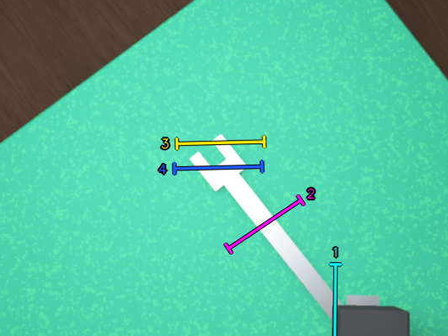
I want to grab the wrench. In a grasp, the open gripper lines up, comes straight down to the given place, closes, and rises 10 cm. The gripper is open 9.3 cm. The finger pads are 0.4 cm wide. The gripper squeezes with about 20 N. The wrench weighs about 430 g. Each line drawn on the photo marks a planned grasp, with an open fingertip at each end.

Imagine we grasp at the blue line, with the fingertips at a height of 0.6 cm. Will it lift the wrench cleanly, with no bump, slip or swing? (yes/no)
no
